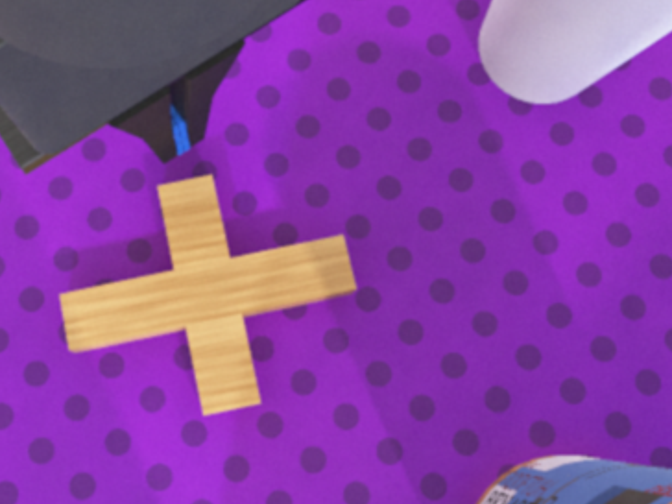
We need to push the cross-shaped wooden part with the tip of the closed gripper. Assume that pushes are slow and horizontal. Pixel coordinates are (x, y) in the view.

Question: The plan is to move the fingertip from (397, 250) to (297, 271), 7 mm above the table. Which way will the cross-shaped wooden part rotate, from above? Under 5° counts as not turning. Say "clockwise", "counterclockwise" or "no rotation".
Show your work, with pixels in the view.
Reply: In the view, it goes mostly left.
The center of mass is at (208, 294).
The push's line passes through the center of mass.
Pushing left, through the center of mass, slides it with almost no turn.
Answer: no rotation
